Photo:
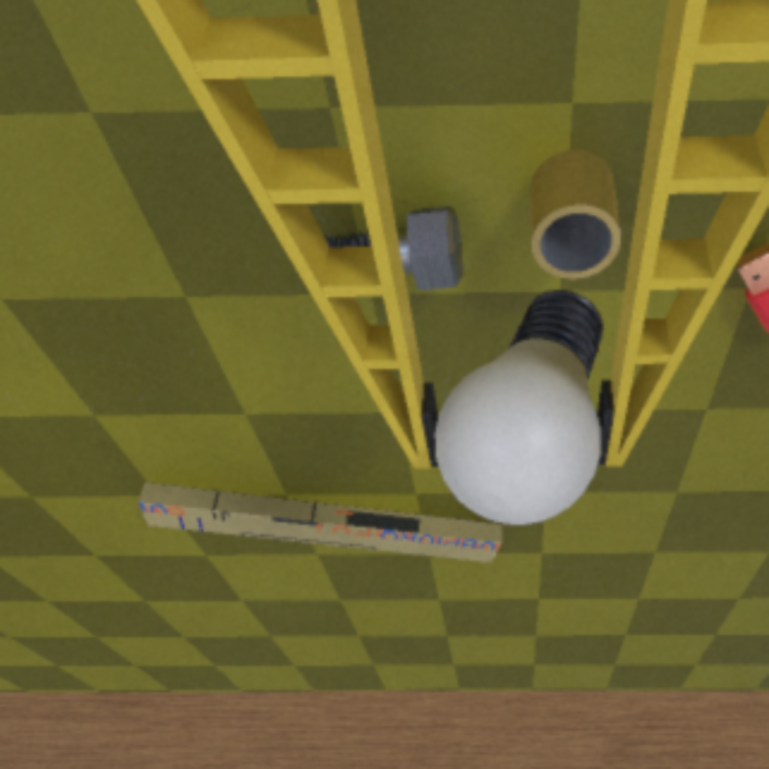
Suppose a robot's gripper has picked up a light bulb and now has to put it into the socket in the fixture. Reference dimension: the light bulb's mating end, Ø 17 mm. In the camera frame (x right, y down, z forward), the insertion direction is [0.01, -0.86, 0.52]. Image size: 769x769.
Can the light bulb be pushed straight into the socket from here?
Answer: No. Swing the light bulb's tail end 16 degrees to the right and 10 degrees away from the viewer, pivoting on its leading end. Move the light bulb 3.7 mm to the right and 9.0 mm away from the viewer. Then slide it straight in.
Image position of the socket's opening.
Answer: (576, 243)
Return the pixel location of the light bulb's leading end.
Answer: (564, 322)
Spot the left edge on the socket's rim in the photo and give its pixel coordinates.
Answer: (540, 247)
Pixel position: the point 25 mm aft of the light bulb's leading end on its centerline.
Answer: (533, 402)
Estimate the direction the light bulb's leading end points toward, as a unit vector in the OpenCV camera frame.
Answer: [0.29, -0.75, 0.60]
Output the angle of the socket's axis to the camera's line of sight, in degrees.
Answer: 39
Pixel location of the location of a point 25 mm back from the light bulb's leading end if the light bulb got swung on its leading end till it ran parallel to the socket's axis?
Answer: (570, 418)
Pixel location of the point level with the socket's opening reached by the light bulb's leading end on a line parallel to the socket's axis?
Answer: (558, 213)
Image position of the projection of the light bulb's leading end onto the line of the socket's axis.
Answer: (584, 351)
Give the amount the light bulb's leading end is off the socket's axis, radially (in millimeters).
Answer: 9.7
